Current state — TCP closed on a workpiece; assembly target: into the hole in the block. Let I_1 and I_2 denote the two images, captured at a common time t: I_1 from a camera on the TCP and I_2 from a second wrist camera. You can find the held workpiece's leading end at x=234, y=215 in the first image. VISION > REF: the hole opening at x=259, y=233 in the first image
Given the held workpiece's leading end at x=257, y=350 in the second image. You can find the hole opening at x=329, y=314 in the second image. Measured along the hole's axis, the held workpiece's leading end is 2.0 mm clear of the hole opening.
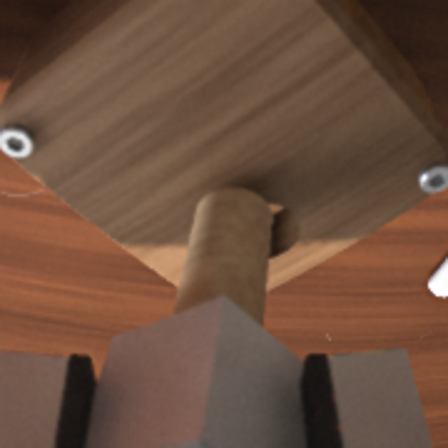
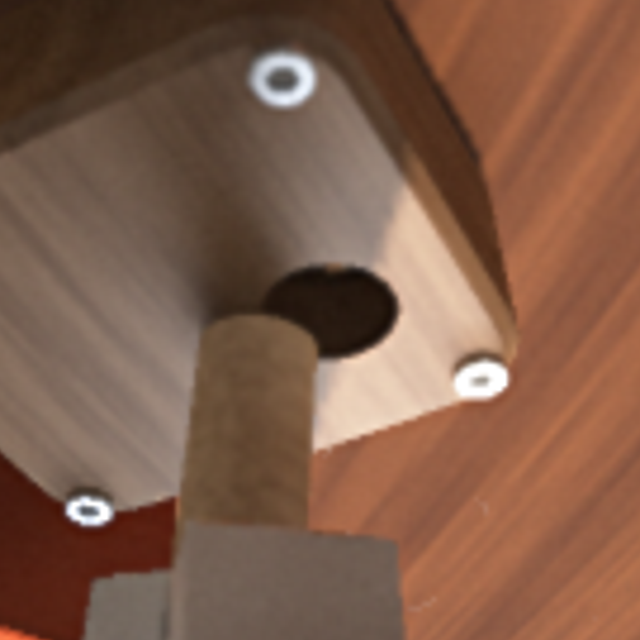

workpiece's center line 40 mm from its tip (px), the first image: x=197, y=438
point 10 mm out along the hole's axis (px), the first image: x=264, y=278
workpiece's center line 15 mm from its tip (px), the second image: x=245, y=484
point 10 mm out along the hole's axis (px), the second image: x=334, y=392
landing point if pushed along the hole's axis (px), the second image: x=257, y=335
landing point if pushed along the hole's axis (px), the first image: x=233, y=207
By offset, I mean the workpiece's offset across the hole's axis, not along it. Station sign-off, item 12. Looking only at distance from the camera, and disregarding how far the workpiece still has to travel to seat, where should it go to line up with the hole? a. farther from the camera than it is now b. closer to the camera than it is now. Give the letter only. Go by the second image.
b
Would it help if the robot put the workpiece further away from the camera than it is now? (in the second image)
No
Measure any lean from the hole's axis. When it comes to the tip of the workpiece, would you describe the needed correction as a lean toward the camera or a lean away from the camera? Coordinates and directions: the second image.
Away
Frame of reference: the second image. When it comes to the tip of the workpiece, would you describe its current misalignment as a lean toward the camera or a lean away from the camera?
Toward
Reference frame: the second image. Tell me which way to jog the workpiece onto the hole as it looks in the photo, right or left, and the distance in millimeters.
Right, 7.1 millimeters
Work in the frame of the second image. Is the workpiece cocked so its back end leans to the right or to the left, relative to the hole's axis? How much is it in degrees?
left, 5°
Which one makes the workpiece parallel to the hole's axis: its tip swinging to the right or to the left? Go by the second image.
left
